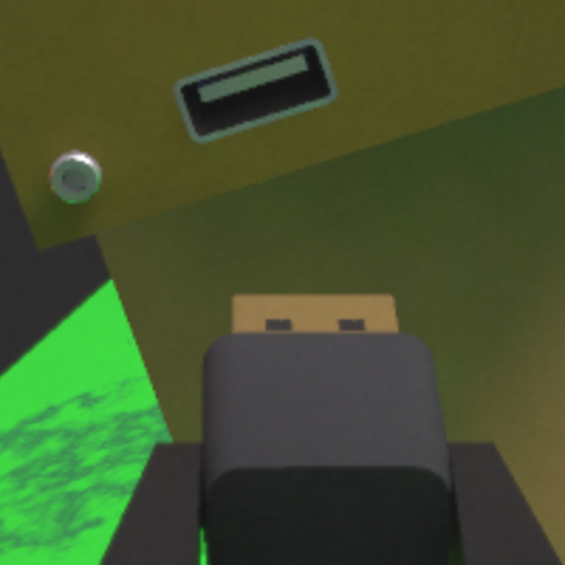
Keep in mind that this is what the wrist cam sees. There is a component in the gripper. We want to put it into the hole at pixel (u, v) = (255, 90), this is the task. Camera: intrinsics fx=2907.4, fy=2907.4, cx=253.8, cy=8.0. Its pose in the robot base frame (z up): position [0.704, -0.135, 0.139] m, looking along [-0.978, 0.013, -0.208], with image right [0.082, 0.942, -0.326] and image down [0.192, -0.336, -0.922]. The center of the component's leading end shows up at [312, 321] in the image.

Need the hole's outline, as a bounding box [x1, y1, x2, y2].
[178, 43, 332, 138]

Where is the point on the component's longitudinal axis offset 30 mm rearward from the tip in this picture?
[326, 510]

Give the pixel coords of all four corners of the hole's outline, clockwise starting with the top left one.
[178, 86], [314, 43], [332, 95], [197, 138]

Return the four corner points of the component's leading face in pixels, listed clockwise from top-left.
[231, 293], [393, 293], [392, 349], [231, 349]

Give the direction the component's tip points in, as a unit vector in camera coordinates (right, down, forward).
[-0.01, -0.30, 0.95]

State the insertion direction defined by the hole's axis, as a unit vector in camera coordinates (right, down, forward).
[0.06, -0.24, 0.97]

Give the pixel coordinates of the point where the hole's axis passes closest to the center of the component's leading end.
[227, 225]

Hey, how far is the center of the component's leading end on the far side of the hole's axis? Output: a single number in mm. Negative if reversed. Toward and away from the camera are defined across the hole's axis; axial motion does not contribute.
+6.4

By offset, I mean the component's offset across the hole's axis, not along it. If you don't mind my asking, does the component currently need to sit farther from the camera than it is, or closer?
closer

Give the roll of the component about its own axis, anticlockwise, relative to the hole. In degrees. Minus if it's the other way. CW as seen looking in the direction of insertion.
-19

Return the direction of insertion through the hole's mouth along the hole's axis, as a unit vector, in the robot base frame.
[-0.99, 0.15, 0.00]

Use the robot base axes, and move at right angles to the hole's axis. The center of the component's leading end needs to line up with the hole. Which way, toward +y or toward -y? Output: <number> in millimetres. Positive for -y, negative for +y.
+3.5

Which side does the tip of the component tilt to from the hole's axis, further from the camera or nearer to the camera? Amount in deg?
Nearer, 3 deg

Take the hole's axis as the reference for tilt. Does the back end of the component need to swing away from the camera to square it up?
No

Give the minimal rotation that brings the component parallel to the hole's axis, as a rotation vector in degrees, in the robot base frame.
[-1, -5, -3]

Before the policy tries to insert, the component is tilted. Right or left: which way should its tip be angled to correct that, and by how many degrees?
Right, 4 degrees
